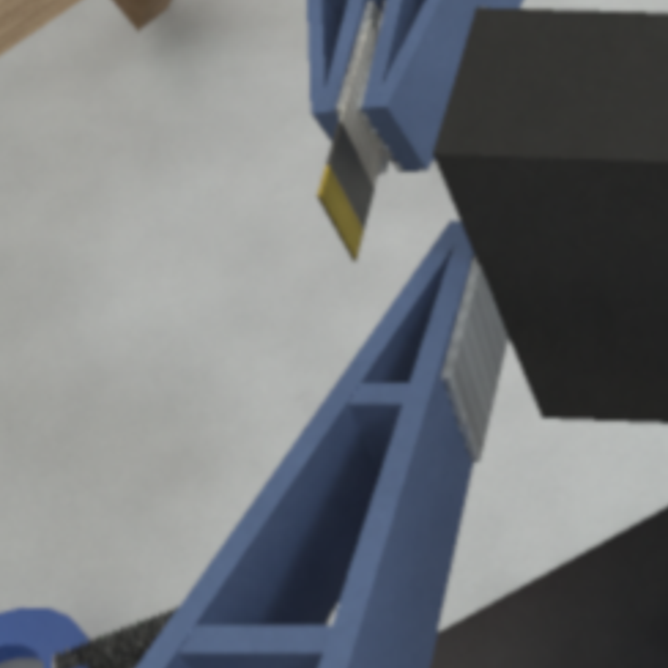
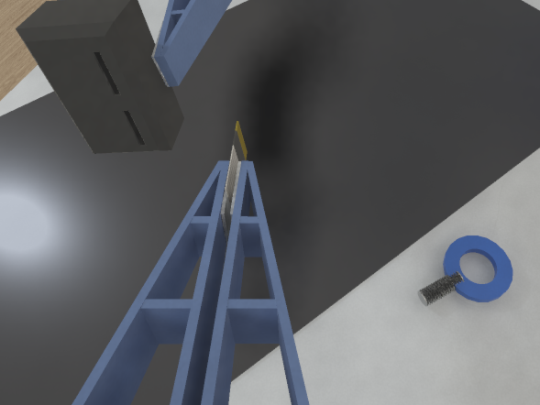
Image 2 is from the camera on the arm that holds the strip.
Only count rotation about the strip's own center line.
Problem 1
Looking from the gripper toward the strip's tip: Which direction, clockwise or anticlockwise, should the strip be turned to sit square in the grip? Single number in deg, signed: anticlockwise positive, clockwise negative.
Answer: -7
